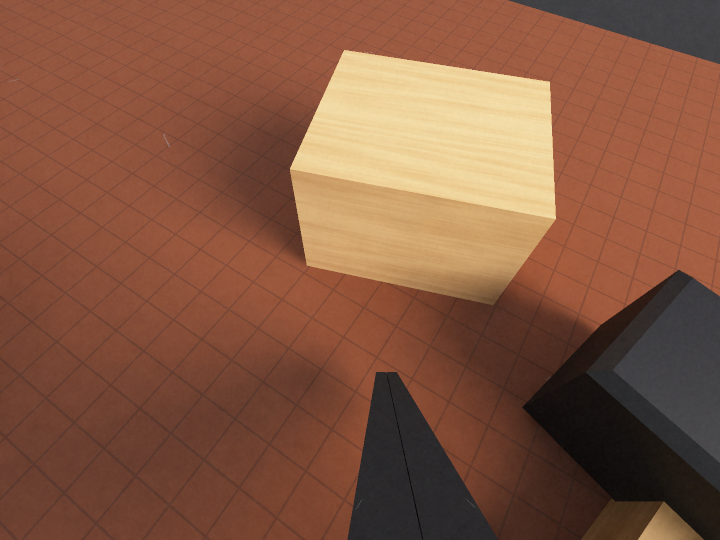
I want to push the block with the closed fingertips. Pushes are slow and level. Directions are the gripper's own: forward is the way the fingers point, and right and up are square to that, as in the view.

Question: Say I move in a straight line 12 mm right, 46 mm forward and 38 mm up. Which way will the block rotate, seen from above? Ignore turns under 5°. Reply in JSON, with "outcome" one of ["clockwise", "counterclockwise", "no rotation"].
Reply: {"outcome": "no rotation"}

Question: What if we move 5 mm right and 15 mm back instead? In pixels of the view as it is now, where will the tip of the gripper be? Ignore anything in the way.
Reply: (410, 431)

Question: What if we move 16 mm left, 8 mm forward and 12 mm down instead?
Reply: (331, 407)
